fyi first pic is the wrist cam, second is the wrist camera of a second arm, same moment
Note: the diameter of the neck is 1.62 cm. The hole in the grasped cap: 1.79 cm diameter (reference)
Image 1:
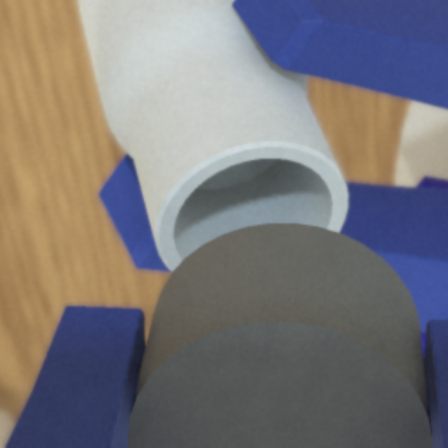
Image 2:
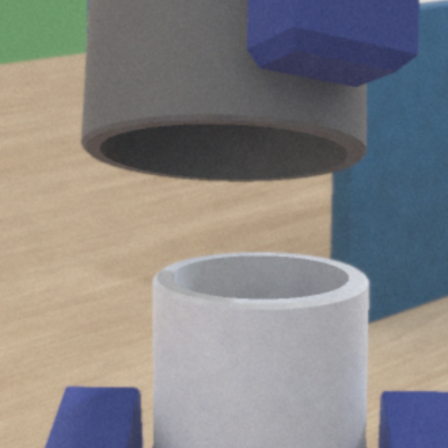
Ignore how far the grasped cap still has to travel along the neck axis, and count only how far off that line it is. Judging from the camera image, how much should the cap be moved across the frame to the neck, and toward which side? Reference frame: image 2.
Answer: 2.7 mm toward the right

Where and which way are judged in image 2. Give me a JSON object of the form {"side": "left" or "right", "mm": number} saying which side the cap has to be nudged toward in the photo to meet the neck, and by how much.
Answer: {"side": "right", "mm": 2.7}

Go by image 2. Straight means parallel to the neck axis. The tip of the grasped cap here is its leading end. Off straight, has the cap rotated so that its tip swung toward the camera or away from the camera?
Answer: Toward the camera

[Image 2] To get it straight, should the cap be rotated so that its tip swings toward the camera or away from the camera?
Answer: Away from the camera

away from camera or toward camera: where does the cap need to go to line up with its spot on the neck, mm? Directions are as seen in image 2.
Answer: away from camera, 1.9 mm

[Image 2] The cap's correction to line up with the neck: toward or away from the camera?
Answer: Away

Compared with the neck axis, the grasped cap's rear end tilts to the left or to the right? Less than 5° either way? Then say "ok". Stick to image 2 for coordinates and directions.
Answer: ok
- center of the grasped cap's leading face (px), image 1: (285, 336)
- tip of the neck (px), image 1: (254, 221)
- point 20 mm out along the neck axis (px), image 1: (324, 419)
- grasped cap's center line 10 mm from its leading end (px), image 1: (280, 424)
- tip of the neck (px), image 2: (260, 275)
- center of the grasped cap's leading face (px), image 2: (224, 154)
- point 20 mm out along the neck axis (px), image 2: (262, 7)
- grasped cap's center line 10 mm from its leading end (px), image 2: (227, 23)
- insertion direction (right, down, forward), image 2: [0.00, 0.99, 0.13]
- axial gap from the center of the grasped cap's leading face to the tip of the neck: 9.5 mm
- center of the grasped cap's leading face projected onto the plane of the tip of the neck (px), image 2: (223, 282)
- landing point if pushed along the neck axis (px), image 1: (255, 251)
